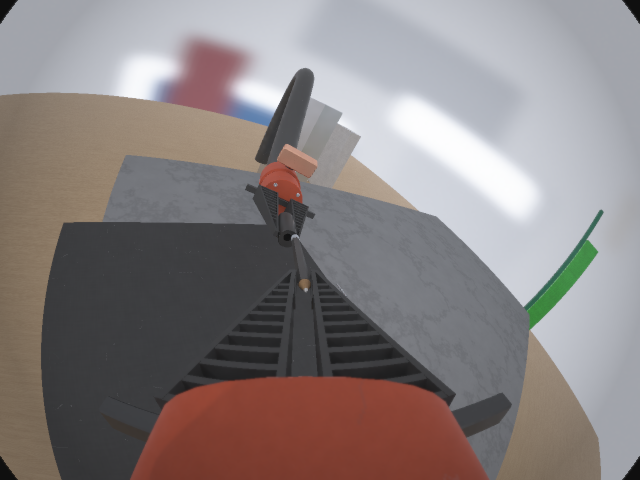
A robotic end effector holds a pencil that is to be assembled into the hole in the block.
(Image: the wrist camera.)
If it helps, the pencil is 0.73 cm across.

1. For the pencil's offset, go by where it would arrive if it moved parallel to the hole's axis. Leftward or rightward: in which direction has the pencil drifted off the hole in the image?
Rightward
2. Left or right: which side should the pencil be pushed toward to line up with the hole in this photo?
left
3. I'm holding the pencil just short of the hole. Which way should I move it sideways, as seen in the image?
Left.
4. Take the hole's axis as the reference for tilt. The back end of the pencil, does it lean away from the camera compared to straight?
No
